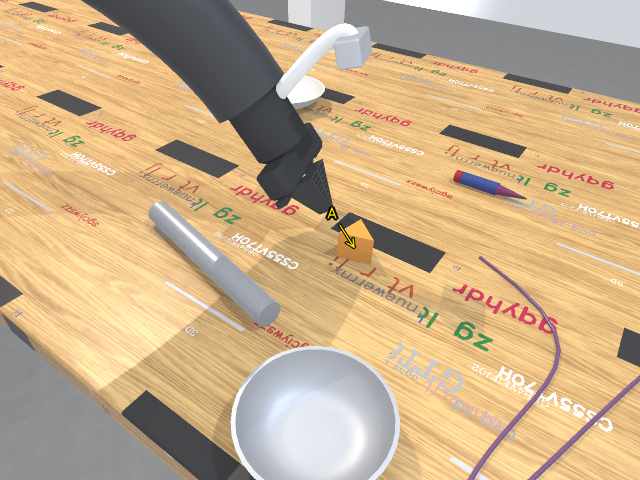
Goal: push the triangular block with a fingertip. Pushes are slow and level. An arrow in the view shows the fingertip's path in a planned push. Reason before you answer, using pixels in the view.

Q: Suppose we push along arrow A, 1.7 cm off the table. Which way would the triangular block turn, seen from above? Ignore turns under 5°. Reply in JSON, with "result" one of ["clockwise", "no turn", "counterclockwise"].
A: Center of mass: (356, 242)
Path: (339, 225) to (353, 247)
Looking along the push, its line passes 0.6 cm right of the center of mass.
Pushing on the right turns it counterclockwise.
Answer: {"result": "counterclockwise"}
